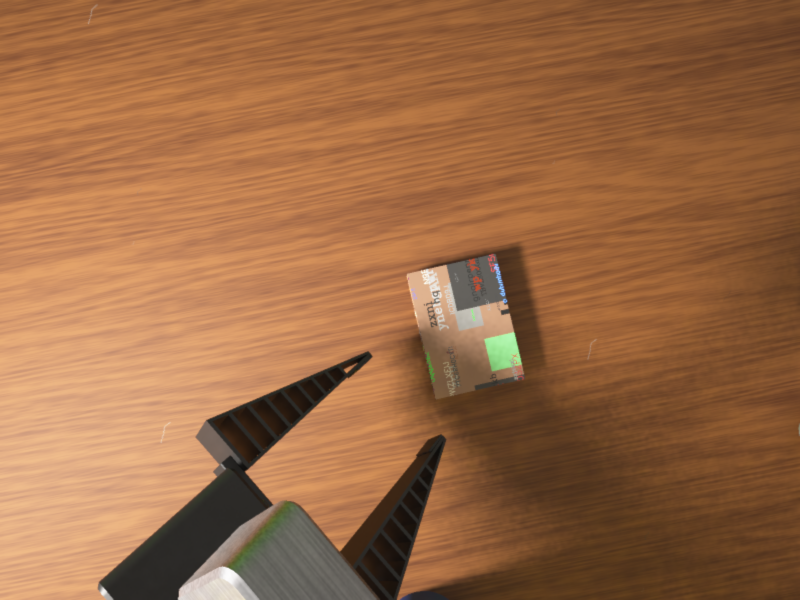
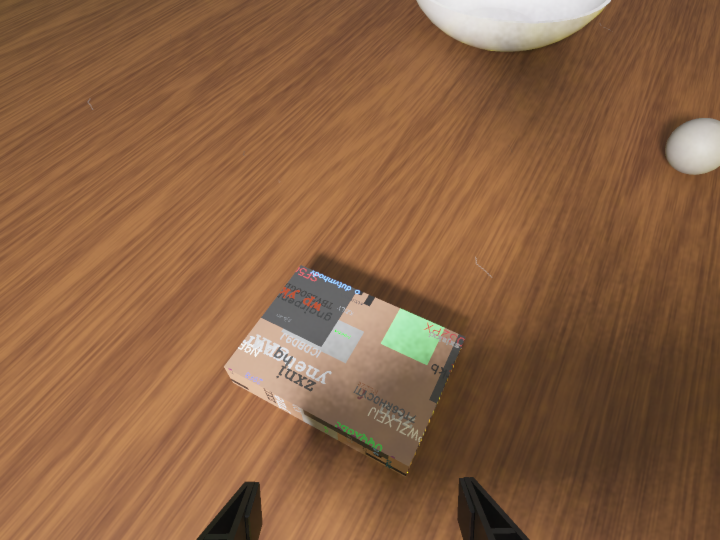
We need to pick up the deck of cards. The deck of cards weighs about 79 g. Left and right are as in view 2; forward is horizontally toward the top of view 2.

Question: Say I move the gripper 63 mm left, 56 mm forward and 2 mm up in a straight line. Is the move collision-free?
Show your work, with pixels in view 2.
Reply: Path of the gripper's tip: [359, 500] to [200, 342]
Height above the table: 39 mm to 40 mm
Nothing is in the way.
Answer: Yes.
